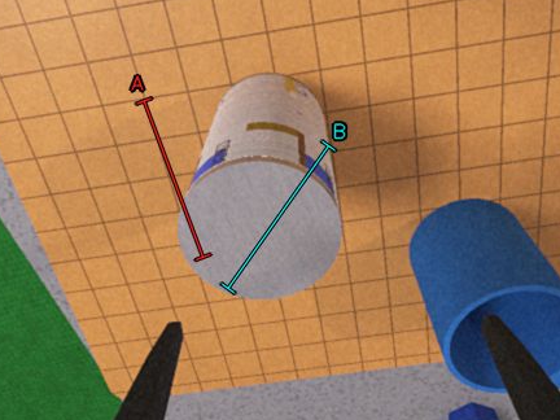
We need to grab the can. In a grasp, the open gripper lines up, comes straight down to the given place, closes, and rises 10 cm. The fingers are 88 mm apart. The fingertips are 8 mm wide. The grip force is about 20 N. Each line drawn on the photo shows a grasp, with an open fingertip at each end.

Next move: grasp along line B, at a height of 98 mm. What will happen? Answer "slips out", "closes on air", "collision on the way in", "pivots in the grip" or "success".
success
